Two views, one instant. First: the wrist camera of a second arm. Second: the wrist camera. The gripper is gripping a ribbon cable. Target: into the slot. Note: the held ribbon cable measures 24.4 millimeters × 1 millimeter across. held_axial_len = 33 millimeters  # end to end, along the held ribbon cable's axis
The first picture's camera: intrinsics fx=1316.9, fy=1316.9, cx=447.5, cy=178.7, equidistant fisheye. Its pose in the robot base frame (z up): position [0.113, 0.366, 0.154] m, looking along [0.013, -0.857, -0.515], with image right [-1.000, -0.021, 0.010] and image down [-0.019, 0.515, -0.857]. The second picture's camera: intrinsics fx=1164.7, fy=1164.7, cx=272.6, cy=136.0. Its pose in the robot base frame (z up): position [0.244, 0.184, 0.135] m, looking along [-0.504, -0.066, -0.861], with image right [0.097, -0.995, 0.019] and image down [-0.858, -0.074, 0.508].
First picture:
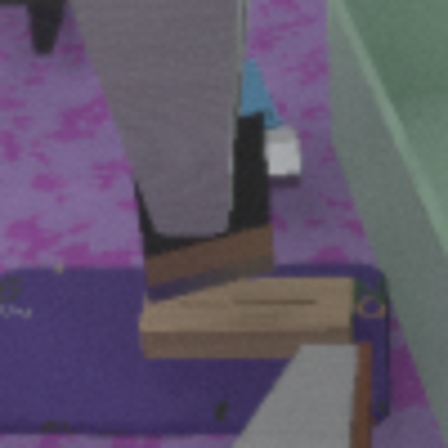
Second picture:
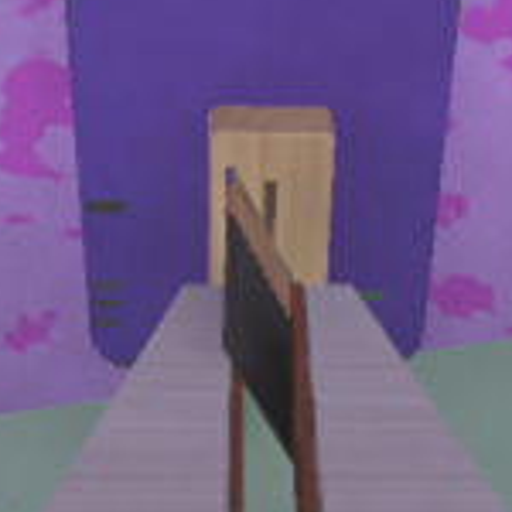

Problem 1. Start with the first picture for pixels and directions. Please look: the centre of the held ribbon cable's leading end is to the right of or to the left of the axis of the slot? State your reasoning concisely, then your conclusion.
Leading end at (213, 285), slot at (247, 302)
Gap along the axis ≈ 3.9 mm
Pushed straight in, it lands at (215, 303)
Its miss has a component of 32.3 px left
Scale that way ≈ 5.41 px/mm
Offset = 32.3 / 5.41 = 6.0 mm
Final answer: Left
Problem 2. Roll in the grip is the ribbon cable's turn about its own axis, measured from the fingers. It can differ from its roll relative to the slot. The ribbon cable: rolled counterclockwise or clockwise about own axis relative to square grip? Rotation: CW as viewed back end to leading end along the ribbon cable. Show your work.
Across its leading end, its midline runs from (150, 303) to (274, 269)
Square in the fingers, that would run from (147, 286) to (279, 284)
So it's rolled about 25° counterclockwise
Final answer: Counterclockwise
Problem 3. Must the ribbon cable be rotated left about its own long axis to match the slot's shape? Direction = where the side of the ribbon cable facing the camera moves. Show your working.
Across its leading end, its midline runs from (150, 303) to (274, 269)
Matched to the slot, that would run from (147, 286) to (279, 284)
So it's rolled about 25° right
Final answer: Yes
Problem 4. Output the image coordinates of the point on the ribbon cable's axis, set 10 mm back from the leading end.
(208, 240)
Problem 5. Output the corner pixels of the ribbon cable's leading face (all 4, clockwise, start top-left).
(149, 301), (273, 267), (275, 270), (151, 304)
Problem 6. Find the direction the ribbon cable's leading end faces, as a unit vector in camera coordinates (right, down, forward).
[-0.01, 0.86, 0.51]
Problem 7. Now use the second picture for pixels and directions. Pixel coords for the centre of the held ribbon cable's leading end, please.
(269, 240)
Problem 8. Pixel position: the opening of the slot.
(268, 260)
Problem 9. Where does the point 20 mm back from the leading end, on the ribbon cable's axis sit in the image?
(272, 345)
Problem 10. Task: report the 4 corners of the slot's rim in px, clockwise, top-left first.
(264, 181), (276, 181), (272, 333), (261, 333)
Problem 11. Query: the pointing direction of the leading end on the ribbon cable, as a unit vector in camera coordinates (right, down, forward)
[-0.02, -0.51, 0.86]
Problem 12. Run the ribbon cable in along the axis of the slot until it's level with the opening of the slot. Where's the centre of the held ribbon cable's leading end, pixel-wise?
(268, 223)
